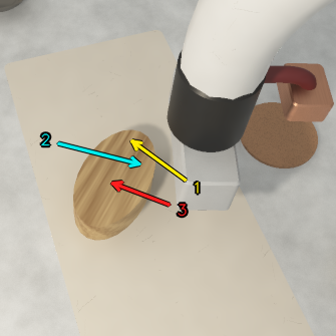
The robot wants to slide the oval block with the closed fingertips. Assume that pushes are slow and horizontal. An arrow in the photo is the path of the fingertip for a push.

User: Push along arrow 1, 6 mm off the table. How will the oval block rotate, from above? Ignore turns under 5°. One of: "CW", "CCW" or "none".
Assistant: CCW
